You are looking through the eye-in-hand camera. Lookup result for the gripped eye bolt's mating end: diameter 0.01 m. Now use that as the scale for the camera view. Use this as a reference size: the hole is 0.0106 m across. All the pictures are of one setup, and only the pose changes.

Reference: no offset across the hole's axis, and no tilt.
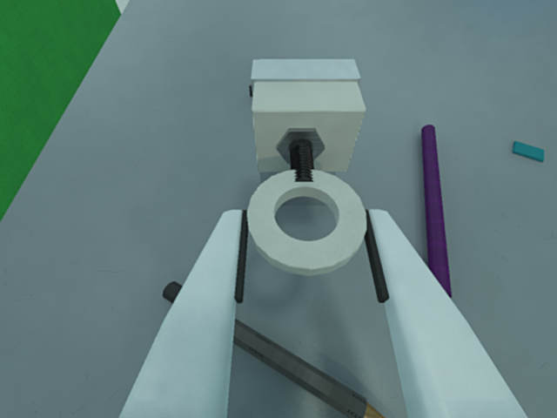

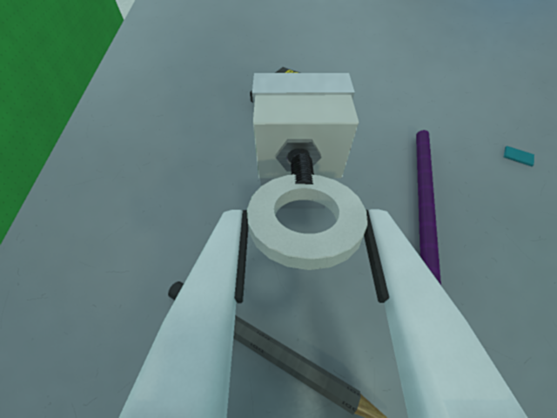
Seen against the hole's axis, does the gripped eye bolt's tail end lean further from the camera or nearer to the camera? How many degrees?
11° nearer
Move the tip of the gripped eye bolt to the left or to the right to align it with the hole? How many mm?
1.2 mm left
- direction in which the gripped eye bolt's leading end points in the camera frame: [0.02, -0.70, 0.72]

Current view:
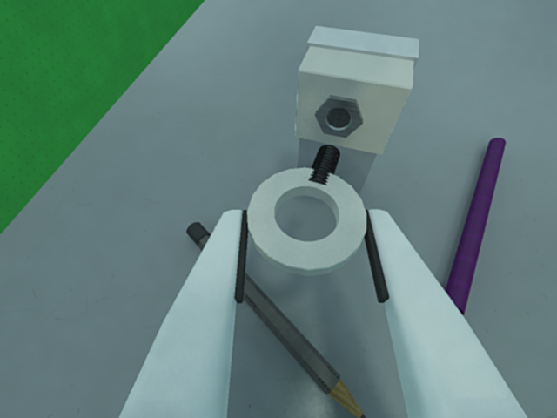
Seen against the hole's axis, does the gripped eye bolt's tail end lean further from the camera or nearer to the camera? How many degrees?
0°
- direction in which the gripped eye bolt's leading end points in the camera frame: [0.35, -0.79, 0.51]

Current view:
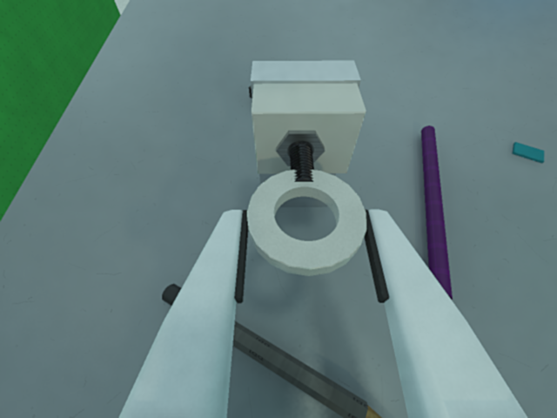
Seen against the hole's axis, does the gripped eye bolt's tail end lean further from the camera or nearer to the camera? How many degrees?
0°
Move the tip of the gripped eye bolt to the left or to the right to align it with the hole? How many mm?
0.1 mm left
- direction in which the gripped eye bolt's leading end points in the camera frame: [0.00, -0.82, 0.57]
